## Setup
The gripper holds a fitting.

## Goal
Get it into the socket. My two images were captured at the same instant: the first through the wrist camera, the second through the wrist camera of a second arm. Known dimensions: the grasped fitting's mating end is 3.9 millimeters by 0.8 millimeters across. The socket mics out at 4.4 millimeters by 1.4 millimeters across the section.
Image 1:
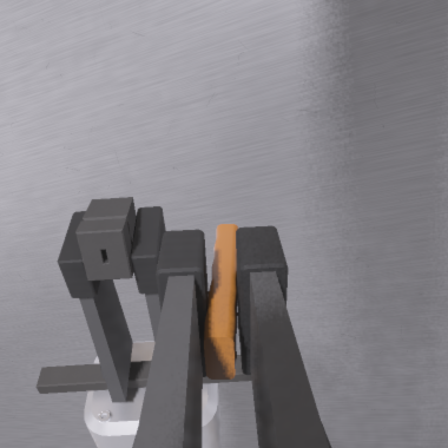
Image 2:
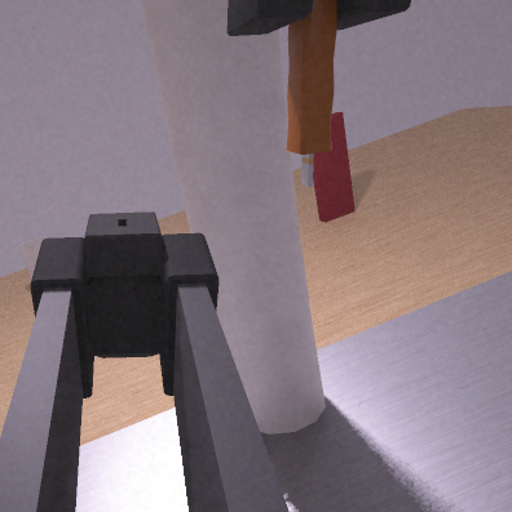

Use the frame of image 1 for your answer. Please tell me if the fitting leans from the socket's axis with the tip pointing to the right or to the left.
right

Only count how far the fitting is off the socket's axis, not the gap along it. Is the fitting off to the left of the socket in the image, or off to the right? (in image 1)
It's off to the right.

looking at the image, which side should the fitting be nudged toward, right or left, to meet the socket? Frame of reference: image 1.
left

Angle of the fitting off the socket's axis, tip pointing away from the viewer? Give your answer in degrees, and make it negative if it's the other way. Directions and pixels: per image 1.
+0.8

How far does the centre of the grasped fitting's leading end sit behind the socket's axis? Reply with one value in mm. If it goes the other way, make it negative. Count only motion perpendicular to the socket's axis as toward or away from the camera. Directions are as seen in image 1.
-15

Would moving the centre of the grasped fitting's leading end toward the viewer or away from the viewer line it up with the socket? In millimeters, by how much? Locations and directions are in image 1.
away, 15 mm

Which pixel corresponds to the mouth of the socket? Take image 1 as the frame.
[104, 256]

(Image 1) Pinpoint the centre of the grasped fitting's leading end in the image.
[228, 232]

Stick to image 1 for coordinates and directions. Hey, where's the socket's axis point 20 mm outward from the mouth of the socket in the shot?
[89, 299]

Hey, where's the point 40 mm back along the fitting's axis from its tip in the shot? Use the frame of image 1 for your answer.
[222, 326]

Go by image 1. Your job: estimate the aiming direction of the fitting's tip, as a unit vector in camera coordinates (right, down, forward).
[0.05, -0.53, 0.85]

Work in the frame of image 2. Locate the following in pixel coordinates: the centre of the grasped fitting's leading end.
[306, 184]

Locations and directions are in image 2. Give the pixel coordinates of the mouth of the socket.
[122, 222]

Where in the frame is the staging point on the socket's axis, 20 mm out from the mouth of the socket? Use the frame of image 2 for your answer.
[118, 100]

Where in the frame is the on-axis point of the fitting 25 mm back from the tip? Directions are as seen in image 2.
[311, 32]

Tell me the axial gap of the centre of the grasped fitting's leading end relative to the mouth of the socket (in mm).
4 mm

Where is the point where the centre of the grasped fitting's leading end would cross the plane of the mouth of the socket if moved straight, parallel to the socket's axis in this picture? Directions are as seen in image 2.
[304, 206]

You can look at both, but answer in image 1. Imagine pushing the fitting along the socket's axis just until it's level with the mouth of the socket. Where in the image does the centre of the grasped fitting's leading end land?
[228, 225]

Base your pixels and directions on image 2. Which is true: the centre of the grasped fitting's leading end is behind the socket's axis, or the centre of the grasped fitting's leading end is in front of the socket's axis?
behind
